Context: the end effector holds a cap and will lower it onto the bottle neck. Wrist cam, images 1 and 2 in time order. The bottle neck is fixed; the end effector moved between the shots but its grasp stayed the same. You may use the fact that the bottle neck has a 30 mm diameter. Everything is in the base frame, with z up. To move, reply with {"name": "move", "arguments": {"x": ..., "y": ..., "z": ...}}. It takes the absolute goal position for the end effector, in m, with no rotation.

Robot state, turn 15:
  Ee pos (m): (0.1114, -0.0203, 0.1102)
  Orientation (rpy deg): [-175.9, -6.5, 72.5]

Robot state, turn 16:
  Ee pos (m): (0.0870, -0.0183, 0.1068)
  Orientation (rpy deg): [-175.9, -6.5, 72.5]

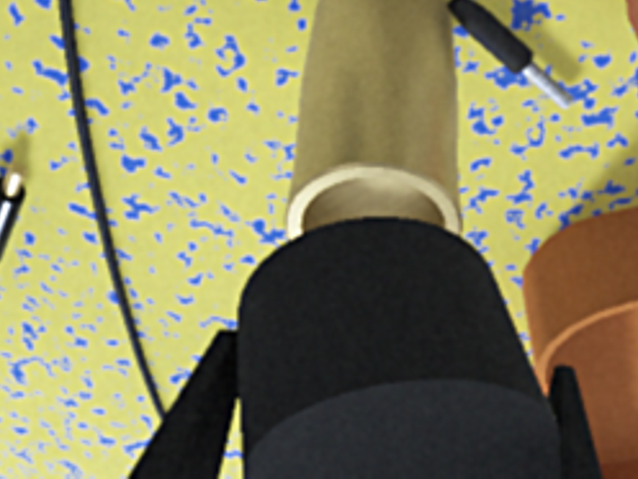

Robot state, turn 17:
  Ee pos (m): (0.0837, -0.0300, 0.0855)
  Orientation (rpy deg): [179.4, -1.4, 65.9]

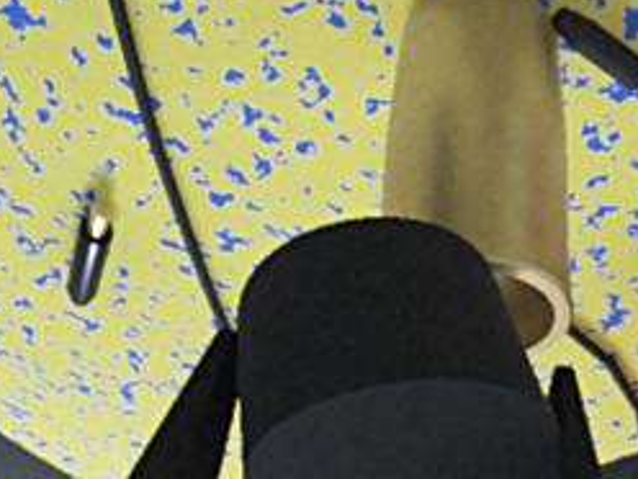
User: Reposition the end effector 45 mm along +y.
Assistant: {"name": "move", "arguments": {"x": 0.0837, "y": 0.0150, "z": 0.0855}}
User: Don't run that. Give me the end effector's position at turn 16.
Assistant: (0.0870, -0.0183, 0.1068)
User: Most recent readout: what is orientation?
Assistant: [179.4, -1.4, 65.9]
